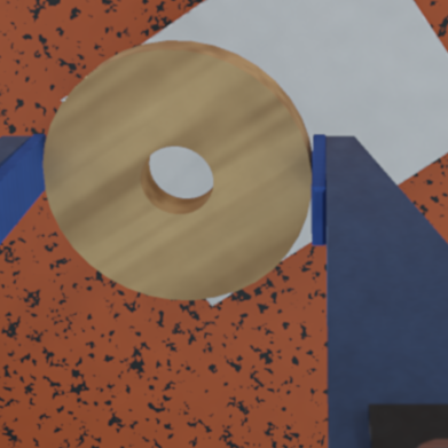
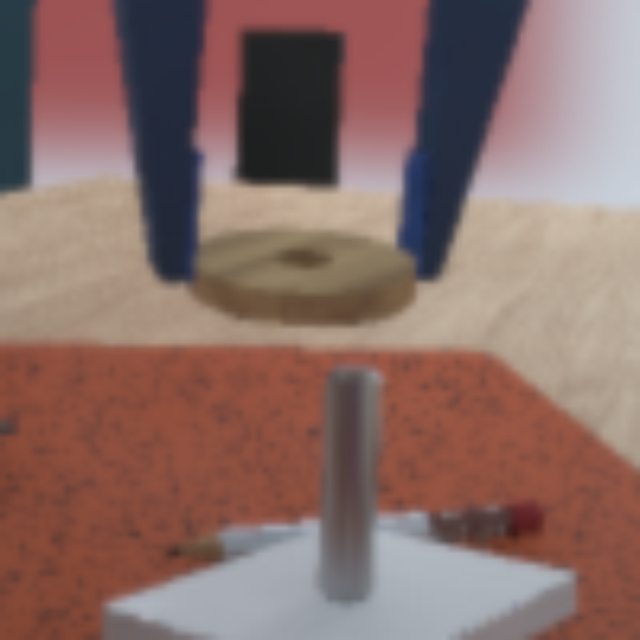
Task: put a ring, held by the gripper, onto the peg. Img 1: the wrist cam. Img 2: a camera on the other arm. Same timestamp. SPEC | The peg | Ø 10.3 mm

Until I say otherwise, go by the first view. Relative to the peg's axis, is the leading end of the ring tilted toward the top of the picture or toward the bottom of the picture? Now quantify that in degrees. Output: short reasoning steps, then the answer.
Leading end at (184, 165)
10 mm back along its center line: (171, 191)
If it were straight, that would be at (174, 181)
The difference has a component of 10.7 px toward the bottom of the picture
At about 6.72 px/mm, that's 10.7 / 6.72 = 1.6 mm
Its back end leans asin(1.6 / 10) = 9° that way, so its leading end points toward the top of the picture
=> up, 9 degrees

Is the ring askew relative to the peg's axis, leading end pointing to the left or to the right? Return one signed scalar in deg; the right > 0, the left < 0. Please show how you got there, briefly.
Leading end at (184, 165)
10 mm back along its center line: (171, 191)
If it were straight, that would be at (174, 181)
The difference has a component of 3.0 px to the left
At about 6.9 px/mm, that's 3.0 / 6.9 = 0.4 mm
Its back end leans asin(0.4 / 10) = 2° that way, so its leading end points to the right
=> 2

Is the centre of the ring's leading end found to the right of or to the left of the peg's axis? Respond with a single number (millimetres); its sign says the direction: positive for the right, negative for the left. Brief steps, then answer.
Leading end at (184, 165), peg at (250, 172)
Gap along the axis ≈ 13.4 mm
Pushed straight on, it lands at (196, 148)
Its miss has a component of 53.3 px to the left
Scale that way ≈ 5.85 px/mm
Offset = 53.3 / 5.85 = 9.1 mm
=> -9.1

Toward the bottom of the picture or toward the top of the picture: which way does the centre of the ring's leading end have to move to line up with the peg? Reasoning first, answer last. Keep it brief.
Leading end at (184, 165), peg at (250, 172)
Gap along the axis ≈ 13.4 mm
Pushed straight on, it lands at (196, 148)
Its miss has a component of 23.8 px toward the top of the picture
Scale that way ≈ 5.72 px/mm
Offset = 23.8 / 5.72 = 4.2 mm
=> down

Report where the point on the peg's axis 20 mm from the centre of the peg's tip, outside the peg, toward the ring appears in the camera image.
(239, 202)

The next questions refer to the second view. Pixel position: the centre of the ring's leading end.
(301, 291)

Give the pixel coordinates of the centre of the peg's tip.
(354, 368)

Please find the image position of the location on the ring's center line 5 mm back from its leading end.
(302, 264)

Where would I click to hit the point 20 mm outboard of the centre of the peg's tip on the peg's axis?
(359, 257)

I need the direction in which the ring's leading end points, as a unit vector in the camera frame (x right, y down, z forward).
[-0.09, 0.93, 0.35]

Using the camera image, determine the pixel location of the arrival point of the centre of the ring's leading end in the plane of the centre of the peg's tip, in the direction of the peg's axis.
(298, 365)
